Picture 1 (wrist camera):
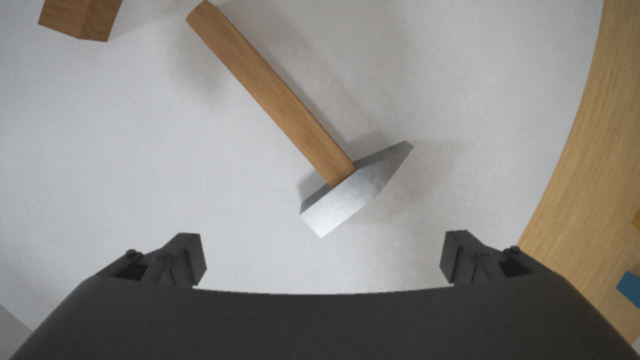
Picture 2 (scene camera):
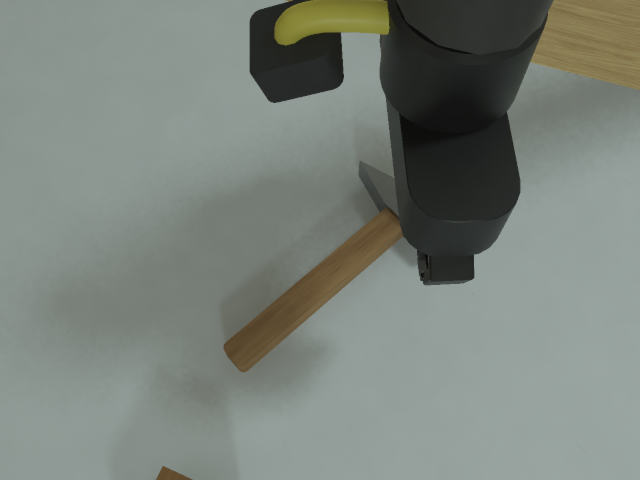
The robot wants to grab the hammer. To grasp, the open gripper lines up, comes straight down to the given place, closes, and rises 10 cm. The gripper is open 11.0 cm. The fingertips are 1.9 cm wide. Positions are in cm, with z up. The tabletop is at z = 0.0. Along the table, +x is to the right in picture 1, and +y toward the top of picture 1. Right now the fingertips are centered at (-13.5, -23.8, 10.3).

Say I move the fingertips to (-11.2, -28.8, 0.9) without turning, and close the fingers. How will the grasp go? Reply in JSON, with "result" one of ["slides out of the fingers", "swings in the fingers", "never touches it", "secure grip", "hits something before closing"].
{"result": "never touches it"}
